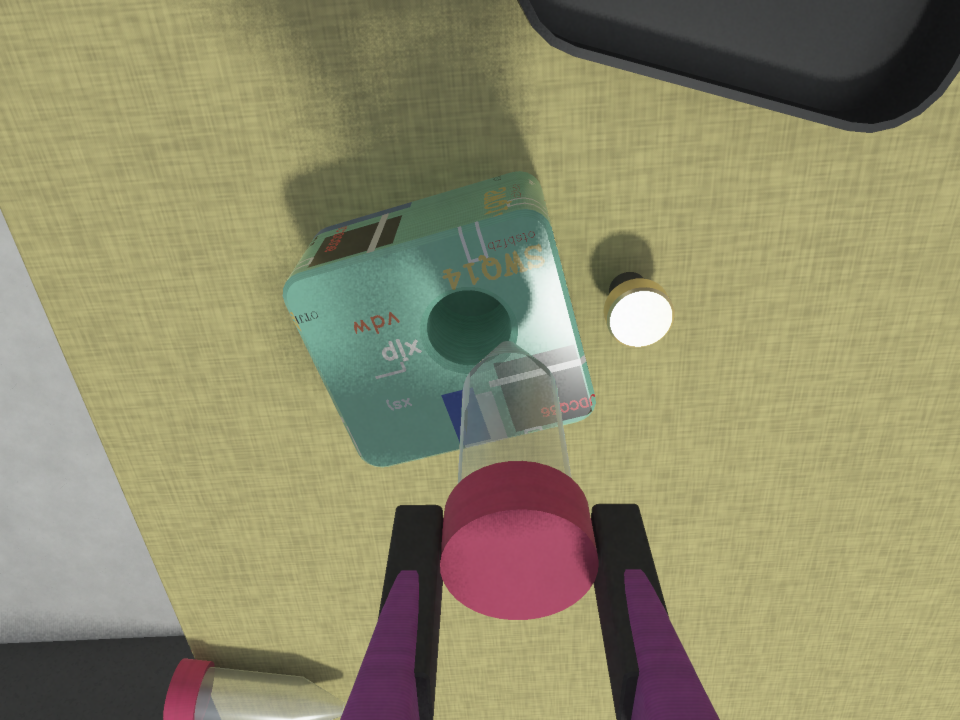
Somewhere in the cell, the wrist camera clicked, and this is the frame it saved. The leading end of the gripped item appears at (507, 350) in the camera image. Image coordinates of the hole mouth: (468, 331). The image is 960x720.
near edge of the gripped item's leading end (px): (507, 340)
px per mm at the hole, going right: 3.3
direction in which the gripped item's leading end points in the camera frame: [0.01, -0.51, 0.86]
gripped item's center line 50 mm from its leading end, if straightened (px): (513, 455)
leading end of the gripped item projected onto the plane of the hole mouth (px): (507, 339)
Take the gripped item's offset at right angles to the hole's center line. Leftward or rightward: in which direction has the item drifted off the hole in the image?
Rightward
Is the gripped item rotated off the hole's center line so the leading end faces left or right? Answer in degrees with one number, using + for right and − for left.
0
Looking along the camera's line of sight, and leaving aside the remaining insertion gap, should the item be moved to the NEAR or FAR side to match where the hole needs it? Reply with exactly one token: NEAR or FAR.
NEAR
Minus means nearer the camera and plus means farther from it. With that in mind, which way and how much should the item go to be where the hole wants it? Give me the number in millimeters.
-2.6 mm
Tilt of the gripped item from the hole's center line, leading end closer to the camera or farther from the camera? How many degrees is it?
closer, 1°
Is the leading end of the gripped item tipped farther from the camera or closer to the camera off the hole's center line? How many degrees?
closer, 1°
